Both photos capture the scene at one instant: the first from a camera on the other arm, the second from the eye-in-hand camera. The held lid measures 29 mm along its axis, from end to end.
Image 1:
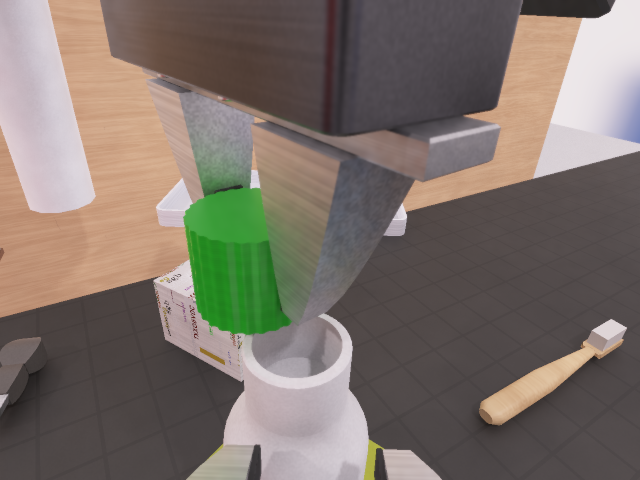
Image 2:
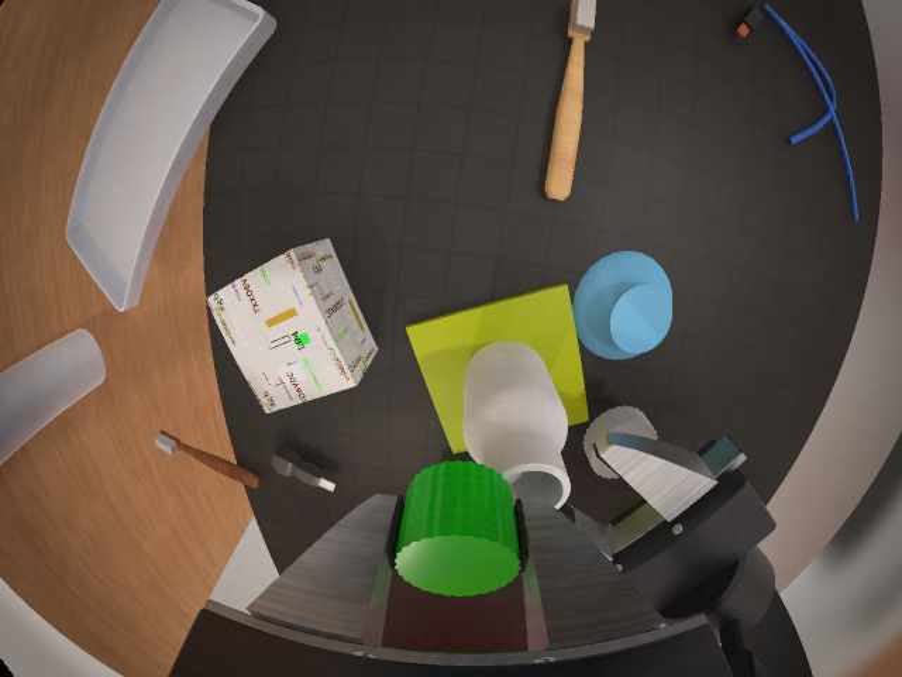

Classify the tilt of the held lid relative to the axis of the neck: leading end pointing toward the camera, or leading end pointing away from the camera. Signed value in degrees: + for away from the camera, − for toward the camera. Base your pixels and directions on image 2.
0
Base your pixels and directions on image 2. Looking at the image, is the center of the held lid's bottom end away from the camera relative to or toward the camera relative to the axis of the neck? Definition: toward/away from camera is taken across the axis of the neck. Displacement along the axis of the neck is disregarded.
toward
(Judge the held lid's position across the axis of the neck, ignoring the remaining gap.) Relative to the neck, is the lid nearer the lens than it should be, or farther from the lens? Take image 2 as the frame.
Nearer
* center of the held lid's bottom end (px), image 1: [254, 295]
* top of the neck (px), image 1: [297, 342]
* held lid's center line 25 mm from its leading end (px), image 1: [250, 224]
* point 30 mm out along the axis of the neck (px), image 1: [297, 248]
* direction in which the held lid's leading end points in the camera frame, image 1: [-0.03, 0.87, 0.49]
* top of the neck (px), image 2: [528, 496]
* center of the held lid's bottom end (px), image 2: [459, 498]
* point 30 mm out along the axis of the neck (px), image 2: [540, 568]
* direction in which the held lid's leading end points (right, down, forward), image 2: [0.02, -0.35, 0.94]
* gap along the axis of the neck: 1.2 mm
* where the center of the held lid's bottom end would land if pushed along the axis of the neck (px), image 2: [459, 495]
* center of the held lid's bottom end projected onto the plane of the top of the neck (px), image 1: [254, 298]
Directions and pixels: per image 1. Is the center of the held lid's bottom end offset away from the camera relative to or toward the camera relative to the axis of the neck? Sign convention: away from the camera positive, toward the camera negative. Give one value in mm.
20.4
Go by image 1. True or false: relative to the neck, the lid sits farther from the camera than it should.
True
